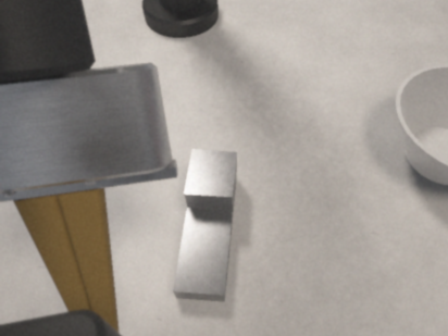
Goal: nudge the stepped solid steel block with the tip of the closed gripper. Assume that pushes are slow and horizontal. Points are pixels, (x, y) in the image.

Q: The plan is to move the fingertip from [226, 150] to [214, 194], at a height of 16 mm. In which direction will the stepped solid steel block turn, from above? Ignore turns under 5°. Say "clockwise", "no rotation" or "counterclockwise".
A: no rotation
